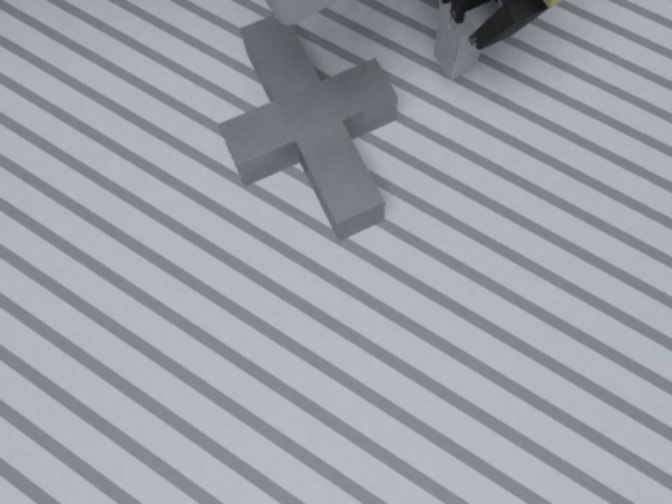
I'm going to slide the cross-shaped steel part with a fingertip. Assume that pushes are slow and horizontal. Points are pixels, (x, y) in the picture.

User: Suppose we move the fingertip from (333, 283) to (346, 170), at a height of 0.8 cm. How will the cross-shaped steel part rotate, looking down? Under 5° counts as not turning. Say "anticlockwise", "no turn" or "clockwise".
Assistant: anticlockwise
